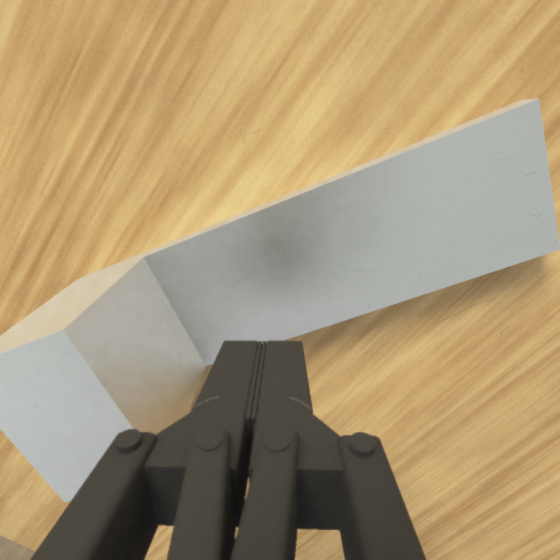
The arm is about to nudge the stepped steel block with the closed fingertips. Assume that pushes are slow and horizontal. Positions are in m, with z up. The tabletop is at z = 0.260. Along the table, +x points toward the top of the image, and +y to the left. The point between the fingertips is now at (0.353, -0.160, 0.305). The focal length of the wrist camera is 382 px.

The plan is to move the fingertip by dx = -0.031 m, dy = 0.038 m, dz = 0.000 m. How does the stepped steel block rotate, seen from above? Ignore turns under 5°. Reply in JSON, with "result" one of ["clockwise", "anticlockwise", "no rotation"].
{"result": "clockwise"}
